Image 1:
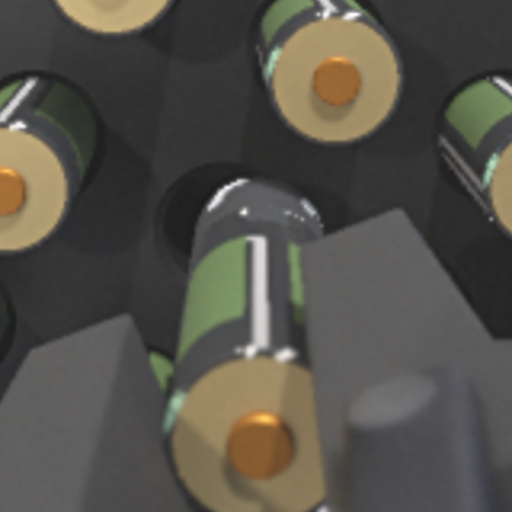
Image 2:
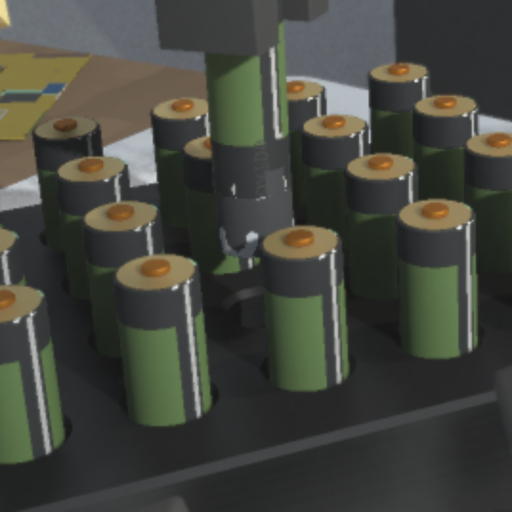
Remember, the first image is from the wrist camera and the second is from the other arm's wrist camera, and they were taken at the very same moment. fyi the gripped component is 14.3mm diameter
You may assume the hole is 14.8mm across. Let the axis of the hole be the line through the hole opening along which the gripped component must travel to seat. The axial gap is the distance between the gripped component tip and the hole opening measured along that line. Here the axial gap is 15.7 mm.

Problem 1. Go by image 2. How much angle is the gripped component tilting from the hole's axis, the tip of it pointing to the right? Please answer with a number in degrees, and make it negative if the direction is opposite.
-1

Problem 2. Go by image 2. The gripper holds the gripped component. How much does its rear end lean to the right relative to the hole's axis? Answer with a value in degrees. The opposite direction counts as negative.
1

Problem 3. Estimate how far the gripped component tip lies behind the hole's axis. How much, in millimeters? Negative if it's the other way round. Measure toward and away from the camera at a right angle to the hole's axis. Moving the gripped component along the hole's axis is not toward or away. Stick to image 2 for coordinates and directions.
-5.1

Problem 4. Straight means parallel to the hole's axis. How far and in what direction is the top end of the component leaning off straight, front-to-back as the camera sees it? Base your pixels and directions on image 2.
2° away from the camera

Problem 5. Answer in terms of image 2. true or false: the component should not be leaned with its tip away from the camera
false
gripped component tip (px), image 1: [258, 239]
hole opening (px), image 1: [223, 230]
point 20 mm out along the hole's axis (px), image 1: [224, 281]
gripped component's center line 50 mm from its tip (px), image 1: [260, 441]
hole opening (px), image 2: [263, 306]
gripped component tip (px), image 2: [256, 244]
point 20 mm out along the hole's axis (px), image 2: [256, 212]
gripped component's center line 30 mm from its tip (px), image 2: [246, 90]
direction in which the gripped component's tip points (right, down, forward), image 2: [0.03, 0.94, 0.34]
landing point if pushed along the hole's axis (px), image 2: [261, 318]
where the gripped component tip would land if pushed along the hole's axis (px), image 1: [254, 203]

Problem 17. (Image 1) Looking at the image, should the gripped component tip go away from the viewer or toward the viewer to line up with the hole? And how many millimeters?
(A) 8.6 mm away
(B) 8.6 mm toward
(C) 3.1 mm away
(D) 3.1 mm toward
C
